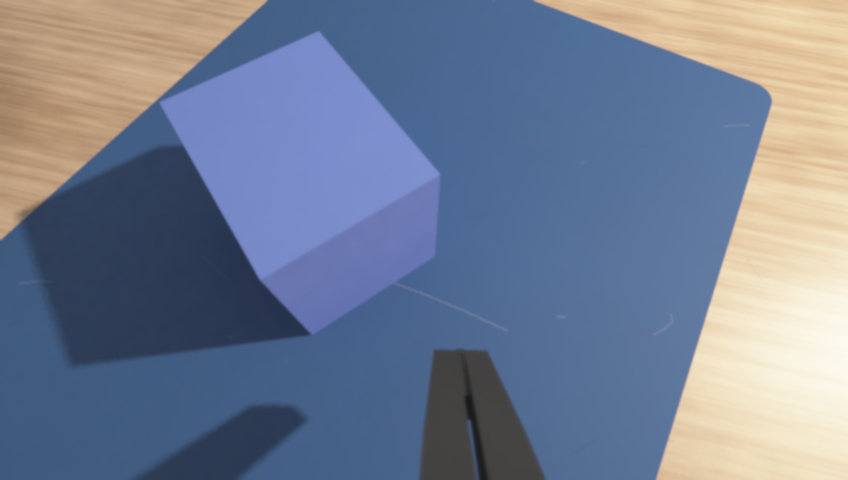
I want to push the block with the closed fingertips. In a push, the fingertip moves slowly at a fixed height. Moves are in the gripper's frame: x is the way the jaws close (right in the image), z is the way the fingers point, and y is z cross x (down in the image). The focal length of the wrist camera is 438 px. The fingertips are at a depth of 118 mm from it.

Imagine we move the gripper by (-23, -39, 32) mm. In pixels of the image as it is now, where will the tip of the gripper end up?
(384, 196)

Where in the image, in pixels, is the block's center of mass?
(315, 189)

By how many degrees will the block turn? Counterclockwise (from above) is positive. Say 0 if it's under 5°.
9
